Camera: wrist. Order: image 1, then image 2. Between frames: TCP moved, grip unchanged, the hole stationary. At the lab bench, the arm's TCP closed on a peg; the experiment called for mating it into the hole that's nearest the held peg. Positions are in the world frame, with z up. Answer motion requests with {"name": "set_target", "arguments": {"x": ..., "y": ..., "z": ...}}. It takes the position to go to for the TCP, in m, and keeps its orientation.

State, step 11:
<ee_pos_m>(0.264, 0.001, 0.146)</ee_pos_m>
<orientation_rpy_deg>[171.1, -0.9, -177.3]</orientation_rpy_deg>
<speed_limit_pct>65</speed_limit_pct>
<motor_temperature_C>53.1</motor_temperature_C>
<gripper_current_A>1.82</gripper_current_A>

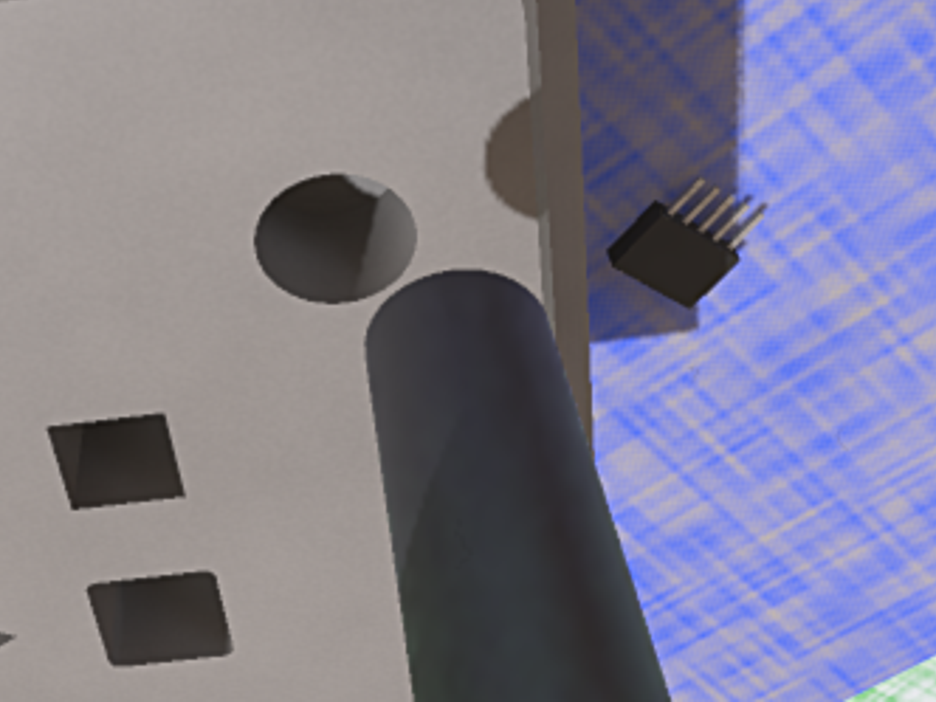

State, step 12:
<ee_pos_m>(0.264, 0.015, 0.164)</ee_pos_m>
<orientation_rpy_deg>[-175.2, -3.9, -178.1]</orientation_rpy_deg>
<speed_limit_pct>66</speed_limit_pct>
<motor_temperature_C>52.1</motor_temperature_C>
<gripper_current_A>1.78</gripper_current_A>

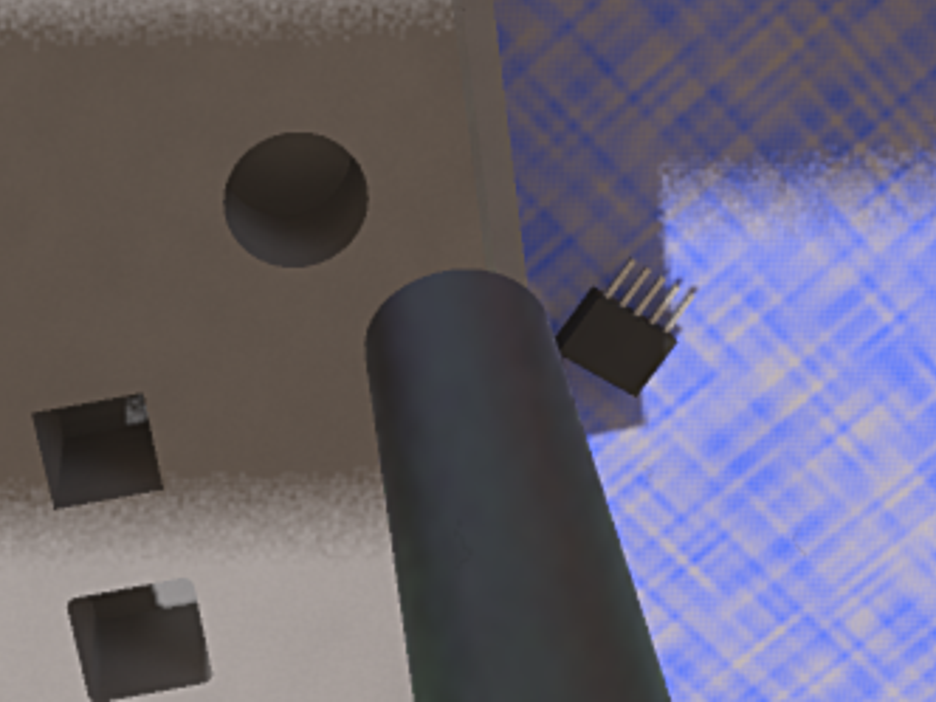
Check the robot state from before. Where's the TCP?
(0.264, 0.015, 0.164)
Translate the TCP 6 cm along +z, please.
{"name": "set_target", "arguments": {"x": 0.264, "y": 0.015, "z": 0.224}}
